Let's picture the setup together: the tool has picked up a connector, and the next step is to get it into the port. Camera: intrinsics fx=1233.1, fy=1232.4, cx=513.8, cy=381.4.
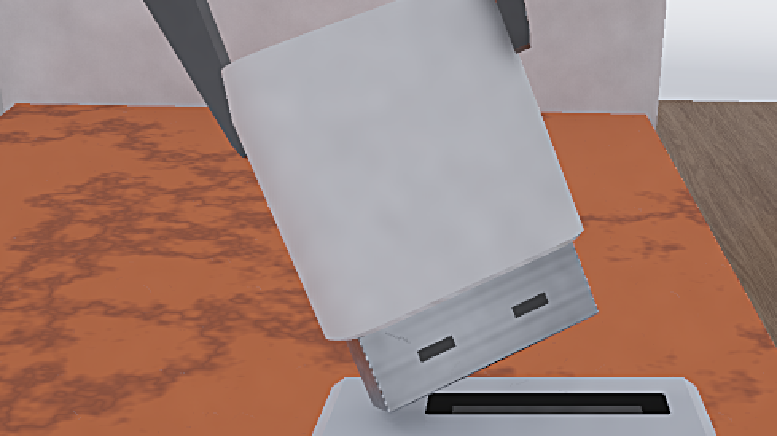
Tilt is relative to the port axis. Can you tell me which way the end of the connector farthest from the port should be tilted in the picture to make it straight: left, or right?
Right

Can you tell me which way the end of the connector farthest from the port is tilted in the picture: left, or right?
Left

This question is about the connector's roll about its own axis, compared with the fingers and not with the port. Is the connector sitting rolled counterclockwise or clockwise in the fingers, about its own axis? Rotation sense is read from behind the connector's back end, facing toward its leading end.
counterclockwise

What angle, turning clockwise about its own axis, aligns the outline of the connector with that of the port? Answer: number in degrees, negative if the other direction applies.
+24

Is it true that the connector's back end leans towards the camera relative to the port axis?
no

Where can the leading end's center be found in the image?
(487, 360)

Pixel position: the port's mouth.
(547, 403)

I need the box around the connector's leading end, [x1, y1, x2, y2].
[373, 311, 600, 414]

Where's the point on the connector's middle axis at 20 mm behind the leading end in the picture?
(430, 218)

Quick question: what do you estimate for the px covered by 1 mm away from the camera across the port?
2.6

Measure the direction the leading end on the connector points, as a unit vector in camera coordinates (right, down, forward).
[0.36, 0.90, 0.23]

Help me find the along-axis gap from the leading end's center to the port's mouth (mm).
6.0

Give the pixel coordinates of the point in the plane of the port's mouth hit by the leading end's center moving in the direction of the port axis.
(488, 403)
